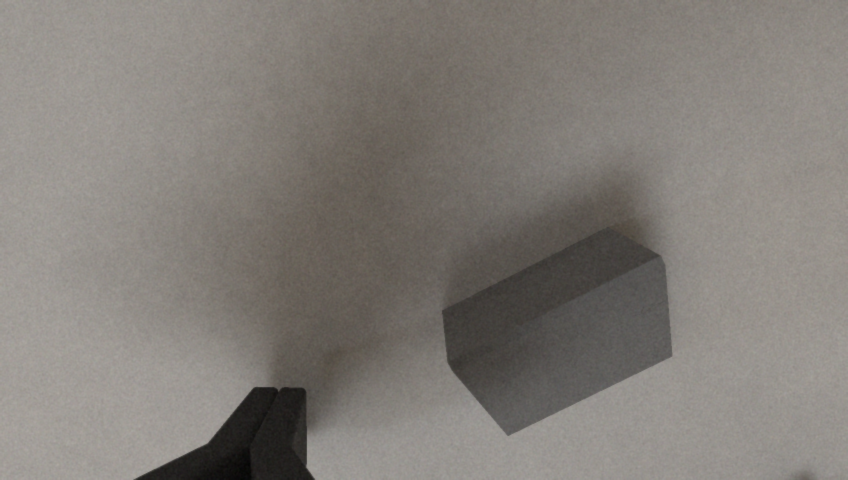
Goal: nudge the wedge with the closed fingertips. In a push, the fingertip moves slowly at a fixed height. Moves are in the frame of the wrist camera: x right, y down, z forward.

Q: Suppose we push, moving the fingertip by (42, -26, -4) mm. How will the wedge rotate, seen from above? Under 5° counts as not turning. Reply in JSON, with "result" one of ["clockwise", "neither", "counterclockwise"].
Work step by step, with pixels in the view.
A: The push goes from (279, 427) to (459, 320).
In the view, it goes mostly right.
The center of mass is at (557, 329). Projected to the push's height, it's at (554, 325).
The push's line passes above the center of mass.
Pushing right, above the center of mass, turns it clockwise.
Answer: {"result": "clockwise"}

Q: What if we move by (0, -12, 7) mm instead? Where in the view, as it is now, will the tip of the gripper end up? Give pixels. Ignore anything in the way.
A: (285, 372)
